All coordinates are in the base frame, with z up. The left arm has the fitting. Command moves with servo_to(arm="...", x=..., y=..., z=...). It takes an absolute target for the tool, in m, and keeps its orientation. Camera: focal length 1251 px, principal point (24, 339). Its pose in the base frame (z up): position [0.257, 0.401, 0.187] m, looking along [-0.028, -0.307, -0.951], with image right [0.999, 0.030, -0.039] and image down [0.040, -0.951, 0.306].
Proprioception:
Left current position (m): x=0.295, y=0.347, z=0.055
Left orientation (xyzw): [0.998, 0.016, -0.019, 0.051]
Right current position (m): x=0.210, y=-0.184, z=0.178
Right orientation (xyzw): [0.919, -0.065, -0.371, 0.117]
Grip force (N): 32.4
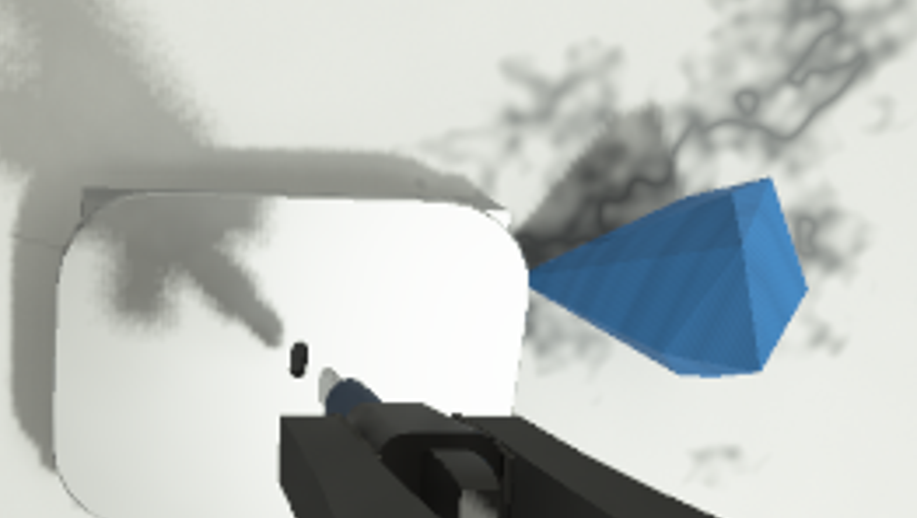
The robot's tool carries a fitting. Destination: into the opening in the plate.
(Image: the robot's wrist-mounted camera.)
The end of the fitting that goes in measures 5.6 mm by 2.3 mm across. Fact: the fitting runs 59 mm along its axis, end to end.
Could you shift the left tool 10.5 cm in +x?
servo_to(arm="left", x=0.400, y=0.347, z=0.055)

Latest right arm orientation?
[0.919, -0.065, -0.371, 0.117]

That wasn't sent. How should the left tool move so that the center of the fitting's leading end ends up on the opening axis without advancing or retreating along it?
servo_to(arm="left", x=0.293, y=0.347, z=0.055)
